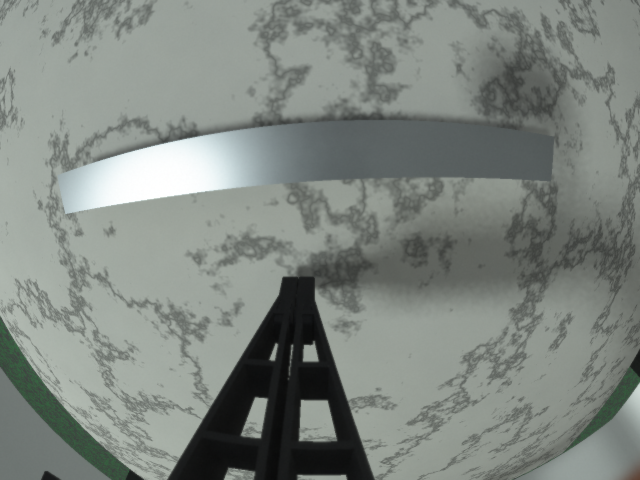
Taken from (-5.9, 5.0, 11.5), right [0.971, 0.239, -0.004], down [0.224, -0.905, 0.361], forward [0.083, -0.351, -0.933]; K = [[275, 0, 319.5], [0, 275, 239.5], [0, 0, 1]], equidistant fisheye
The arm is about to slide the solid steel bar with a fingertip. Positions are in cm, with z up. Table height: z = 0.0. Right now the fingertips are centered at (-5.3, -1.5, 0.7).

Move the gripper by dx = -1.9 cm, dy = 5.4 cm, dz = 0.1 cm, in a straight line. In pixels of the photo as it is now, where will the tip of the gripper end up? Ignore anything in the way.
(281, 158)

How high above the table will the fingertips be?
0.9 cm

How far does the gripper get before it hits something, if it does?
About 4.4 cm
